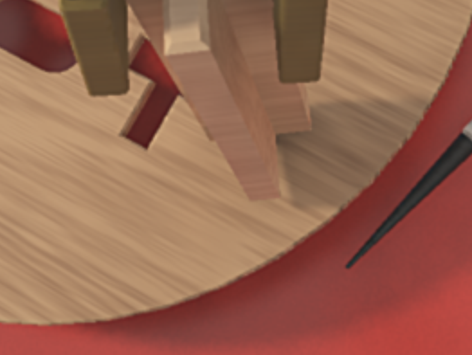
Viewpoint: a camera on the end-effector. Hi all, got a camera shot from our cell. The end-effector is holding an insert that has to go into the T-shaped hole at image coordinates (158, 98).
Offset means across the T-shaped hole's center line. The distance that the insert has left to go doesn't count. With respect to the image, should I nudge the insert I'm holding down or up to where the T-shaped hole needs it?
up
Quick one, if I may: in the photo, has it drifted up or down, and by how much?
Down, 14.2 mm
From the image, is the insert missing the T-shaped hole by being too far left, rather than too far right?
No
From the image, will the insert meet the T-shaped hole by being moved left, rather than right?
Yes
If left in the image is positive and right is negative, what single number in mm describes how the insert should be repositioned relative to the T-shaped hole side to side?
+24.9 mm
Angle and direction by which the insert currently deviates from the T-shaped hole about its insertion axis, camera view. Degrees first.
34° counterclockwise
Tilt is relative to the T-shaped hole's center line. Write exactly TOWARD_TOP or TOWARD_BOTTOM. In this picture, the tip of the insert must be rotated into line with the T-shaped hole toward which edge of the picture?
TOWARD_TOP
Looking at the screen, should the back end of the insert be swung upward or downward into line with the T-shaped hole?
downward
